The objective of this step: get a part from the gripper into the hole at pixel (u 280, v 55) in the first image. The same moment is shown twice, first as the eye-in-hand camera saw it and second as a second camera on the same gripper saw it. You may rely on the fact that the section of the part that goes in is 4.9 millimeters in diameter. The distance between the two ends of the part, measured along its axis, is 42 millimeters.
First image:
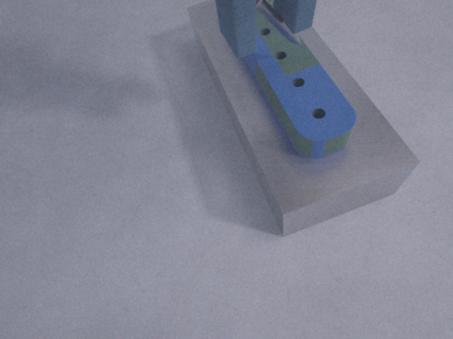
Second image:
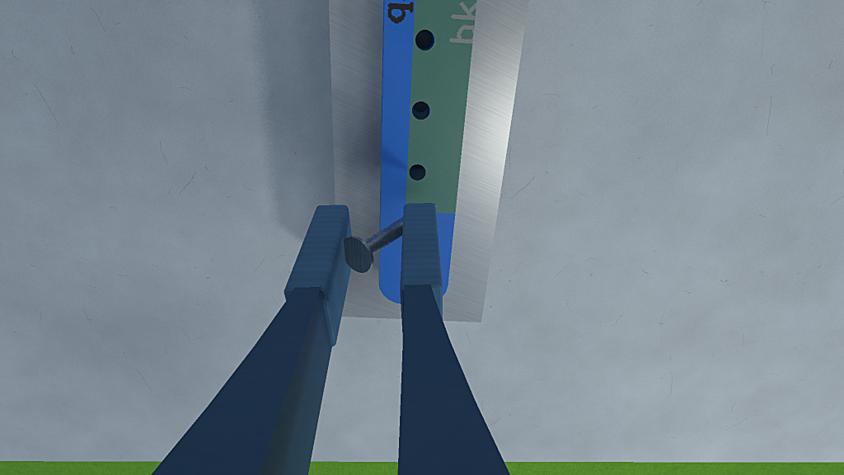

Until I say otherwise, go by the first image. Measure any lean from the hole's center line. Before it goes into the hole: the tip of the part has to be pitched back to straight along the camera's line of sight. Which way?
Toward the lens
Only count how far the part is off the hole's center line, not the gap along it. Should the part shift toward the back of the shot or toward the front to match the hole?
Toward the back
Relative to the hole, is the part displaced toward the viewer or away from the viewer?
Toward the viewer
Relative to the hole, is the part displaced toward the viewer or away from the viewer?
Toward the viewer
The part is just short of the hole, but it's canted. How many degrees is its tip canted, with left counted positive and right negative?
-28.6°
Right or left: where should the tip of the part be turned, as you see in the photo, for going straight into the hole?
left
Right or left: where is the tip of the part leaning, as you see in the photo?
right
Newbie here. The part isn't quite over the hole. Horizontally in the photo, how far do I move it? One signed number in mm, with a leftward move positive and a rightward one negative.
+10 mm
